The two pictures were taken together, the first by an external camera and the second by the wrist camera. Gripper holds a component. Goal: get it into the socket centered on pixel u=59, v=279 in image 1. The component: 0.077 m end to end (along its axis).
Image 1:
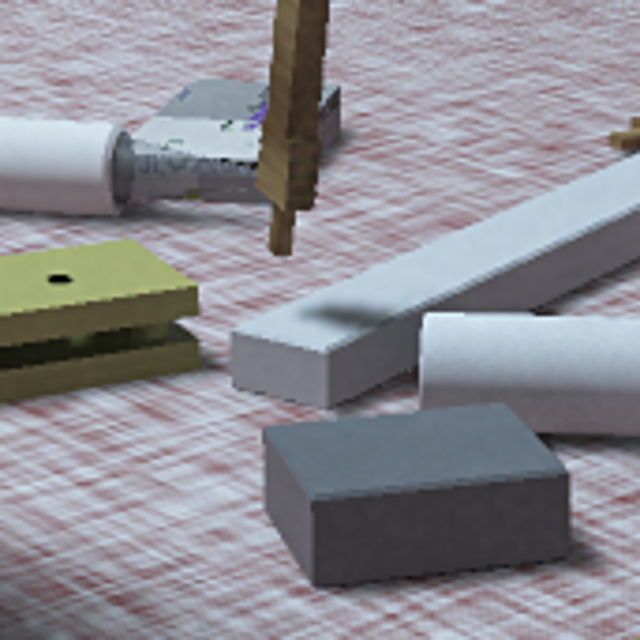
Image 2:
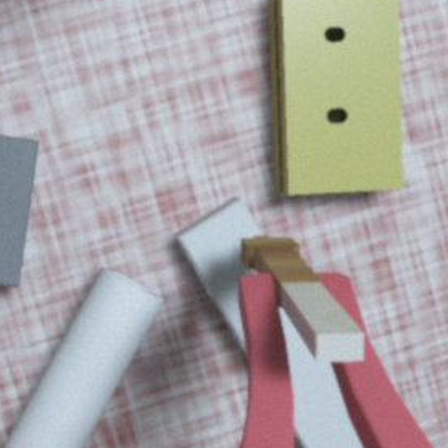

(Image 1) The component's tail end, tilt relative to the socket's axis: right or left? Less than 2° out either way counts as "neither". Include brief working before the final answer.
Tip at (279, 252)
30 mm back along its center line: (300, 33)
If it were straight, that would be at (275, 29)
The difference has a component of 23.8 px right
At about 7.69 px/mm, that's 23.8 / 7.69 = 3.1 mm
Its tail end leans asin(3.1 / 30) = 6° that way, so its tip points left
So: Right
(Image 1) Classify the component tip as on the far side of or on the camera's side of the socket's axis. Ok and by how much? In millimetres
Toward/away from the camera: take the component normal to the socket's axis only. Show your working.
Image 1: tip at (279, 252), socket at (59, 279)
Image 2: tip at (261, 241), socket at (337, 115)
Let g be the gap along the axis, d the offset away from image 1's camera, and s the offset to the right in image 1
s ≈ 29.9 mm
In image 1 it looks 2.5 mm out along the axis: 0.95 g + 0.3 d - 0.01 s = 2.5
In image 2 it looks -16.0 mm out along the axis: 0.29 g + 0.89 d - 0.35 s = -16.0
Solving: g = 5.5 mm, d = -8.0 mm
So: Camera's side, 8.0 mm
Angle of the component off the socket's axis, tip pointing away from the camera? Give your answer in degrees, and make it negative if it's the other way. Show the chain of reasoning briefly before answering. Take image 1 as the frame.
Tip at (279, 252)
30 mm back along its center line: (300, 33)
If it were straight, that would be at (275, 29)
The difference has a component of 2.9 px towards the camera
At about 1.72 px/mm, that's 2.9 / 1.72 = 1.7 mm
Its tail end leans asin(1.7 / 30) = 3° that way, so its tip points away from the camera
So: 3
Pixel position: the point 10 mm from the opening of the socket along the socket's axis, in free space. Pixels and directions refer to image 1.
(55, 208)
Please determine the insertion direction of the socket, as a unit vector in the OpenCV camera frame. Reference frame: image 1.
[0.00, 0.92, 0.40]
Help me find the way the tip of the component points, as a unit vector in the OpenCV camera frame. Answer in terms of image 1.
[-0.11, 0.89, 0.44]
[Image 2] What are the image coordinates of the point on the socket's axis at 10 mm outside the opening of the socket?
(351, 115)
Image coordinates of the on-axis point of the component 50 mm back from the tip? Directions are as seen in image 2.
(303, 299)
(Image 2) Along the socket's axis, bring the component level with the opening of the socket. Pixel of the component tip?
(255, 238)
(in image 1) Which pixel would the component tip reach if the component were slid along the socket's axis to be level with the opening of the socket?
(280, 291)
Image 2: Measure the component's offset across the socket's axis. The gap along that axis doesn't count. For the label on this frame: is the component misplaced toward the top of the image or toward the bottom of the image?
Bottom
